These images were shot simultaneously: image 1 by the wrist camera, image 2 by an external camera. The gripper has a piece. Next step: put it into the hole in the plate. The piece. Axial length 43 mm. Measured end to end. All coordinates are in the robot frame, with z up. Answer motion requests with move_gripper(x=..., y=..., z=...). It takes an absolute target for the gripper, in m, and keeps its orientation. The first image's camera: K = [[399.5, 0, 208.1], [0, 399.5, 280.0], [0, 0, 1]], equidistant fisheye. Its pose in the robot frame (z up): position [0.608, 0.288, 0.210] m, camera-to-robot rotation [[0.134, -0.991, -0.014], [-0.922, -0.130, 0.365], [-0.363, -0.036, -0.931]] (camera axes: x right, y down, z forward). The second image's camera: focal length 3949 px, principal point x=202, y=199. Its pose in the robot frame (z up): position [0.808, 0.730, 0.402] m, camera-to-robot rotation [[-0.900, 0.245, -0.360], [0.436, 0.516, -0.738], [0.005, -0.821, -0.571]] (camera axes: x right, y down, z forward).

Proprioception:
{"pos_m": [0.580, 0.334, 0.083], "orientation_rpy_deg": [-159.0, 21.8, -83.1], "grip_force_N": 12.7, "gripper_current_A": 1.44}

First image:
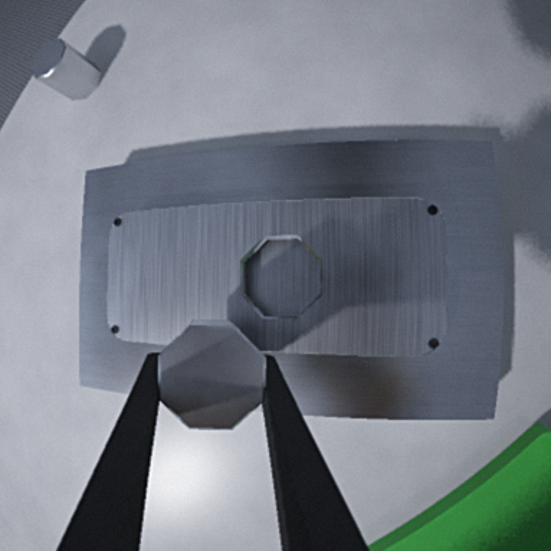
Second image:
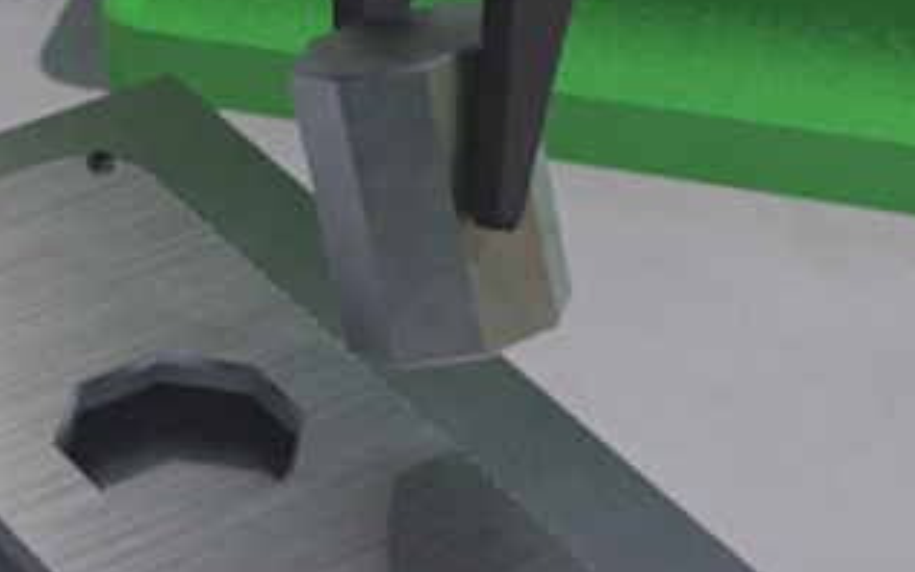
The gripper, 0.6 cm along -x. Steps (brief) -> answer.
Now at [0.580, 0.334, 0.083]
Move by [-0.006, 0.000, 0.000]
x: 0.580 - 0.006 = 0.574
y: 0.334 + 0.000 = 0.334
z: 0.083 + 0.000 = 0.083
So: move_gripper(x=0.574, y=0.334, z=0.083)
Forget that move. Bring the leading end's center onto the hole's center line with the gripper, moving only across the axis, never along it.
move_gripper(x=0.615, y=0.315, z=0.083)
